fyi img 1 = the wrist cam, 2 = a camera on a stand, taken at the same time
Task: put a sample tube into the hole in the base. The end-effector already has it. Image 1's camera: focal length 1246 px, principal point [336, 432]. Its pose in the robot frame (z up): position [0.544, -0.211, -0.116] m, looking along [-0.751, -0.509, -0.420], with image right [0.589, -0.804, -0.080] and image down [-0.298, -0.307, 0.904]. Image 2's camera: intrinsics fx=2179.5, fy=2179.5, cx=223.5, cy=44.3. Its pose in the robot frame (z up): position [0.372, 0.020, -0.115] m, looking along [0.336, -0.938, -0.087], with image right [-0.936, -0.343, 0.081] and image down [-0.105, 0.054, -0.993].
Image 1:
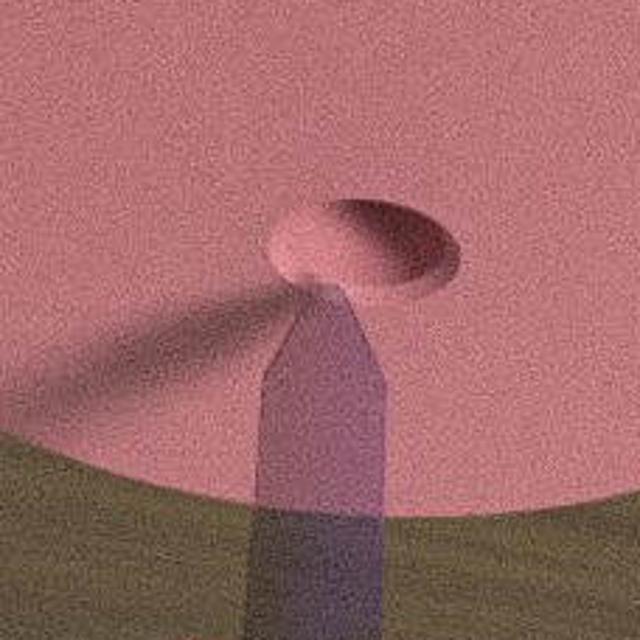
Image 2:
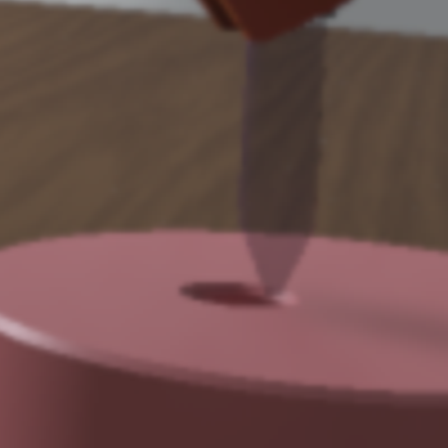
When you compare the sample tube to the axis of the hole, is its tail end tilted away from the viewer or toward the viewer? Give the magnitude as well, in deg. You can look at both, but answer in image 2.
2° away
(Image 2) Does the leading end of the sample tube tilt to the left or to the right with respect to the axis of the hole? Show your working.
Leading end at [273, 291]
30 mm back along its center line: [284, 75]
If it were straight, that would be at [291, 76]
The difference has a component of 6.9 px to the left
At about 7.3 px/mm, that's 6.9 / 7.3 = 0.9 mm
Its tail end leans asin(0.9 / 30) = 2° that way, so its leading end points to the right
Answer: Right
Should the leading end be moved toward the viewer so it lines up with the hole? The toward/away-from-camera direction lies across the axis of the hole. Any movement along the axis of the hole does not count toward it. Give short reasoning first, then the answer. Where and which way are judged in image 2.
Image 2: leading end at [273, 291], hole at [238, 294]
Image 1: leading end at [329, 289], hole at [364, 256]
Let g be the gap along the axis, d the offset away from image 2's camera, and s the offset to the right in image 2
s ≈ 4.8 mm
In image 2 it looks 0.8 mm out along the axis: 0.98 g + 0.2 d = 0.8
In image 1 it looks -2.9 mm across the axis (right is positive): 0.96 d - 0.28 s = -2.9
Solving: g = 1.1 mm, d = -1.6 mm
Answer: No
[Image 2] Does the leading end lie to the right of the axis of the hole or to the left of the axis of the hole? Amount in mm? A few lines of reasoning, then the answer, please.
Leading end at [273, 291], hole at [238, 294]
Gap along the axis ≈ 1.1 mm
Pushed straight in, it lands at [272, 299]
Its miss has a component of 34.9 px to the right
Scale that way ≈ 7.22 px/mm
Offset = 34.9 / 7.22 = 4.8 mm
Answer: 4.8 mm right
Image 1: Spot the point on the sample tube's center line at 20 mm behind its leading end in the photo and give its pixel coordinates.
[319, 495]
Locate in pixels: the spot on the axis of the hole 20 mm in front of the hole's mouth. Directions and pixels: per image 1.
[347, 467]
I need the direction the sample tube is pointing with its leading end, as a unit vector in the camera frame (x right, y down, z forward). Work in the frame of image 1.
[0.04, -0.90, 0.44]
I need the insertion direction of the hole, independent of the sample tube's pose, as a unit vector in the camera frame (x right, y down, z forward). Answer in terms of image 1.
[0.08, -0.90, 0.42]
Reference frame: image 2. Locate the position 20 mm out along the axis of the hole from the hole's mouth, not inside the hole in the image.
[250, 152]
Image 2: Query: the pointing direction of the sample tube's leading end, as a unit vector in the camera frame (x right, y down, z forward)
[-0.05, 1.00, 0.05]
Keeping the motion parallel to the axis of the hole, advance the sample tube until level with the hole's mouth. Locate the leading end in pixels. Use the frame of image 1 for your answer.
[330, 279]
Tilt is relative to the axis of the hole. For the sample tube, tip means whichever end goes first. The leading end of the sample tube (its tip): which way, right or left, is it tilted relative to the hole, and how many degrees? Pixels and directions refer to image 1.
Left, 2°
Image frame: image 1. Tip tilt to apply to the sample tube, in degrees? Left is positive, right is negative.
-2°
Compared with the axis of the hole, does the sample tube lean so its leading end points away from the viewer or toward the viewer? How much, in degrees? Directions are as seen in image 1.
1° away
